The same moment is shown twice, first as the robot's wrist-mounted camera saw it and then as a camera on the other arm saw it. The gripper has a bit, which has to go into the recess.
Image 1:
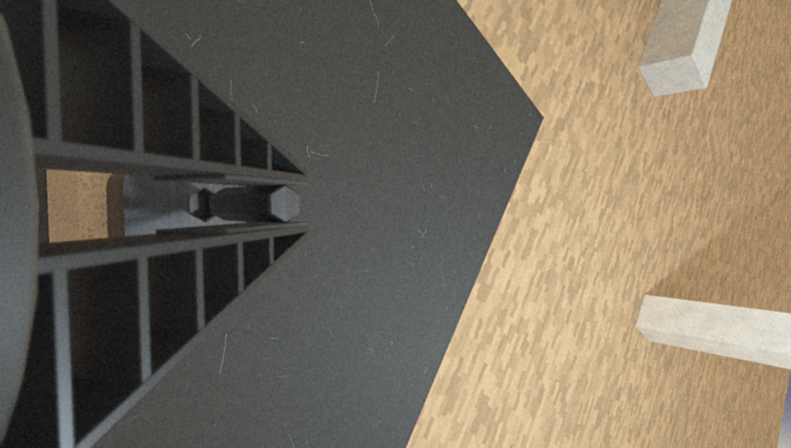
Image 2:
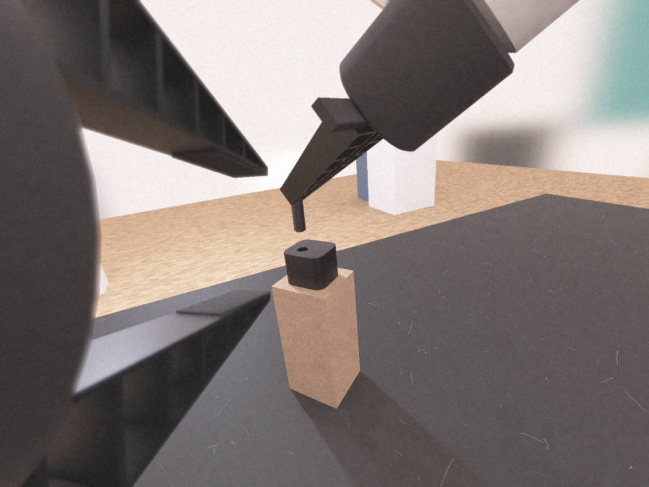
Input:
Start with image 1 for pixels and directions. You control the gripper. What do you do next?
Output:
It's lined up and straight, so guide it straight in.
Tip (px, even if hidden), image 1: (223, 204)
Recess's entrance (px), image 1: (204, 204)
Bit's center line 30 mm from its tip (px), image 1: (268, 203)
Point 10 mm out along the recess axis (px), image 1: (216, 204)
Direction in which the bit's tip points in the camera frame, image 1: [-0.63, -0.03, 0.77]
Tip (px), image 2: (300, 230)
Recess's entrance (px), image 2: (302, 249)
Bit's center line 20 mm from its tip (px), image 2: (297, 206)
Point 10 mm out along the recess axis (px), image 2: (301, 237)
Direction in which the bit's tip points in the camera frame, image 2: [0.09, 0.92, 0.37]
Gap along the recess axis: 1.56 cm
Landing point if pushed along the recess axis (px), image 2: (302, 249)
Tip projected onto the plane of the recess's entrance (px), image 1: (205, 204)
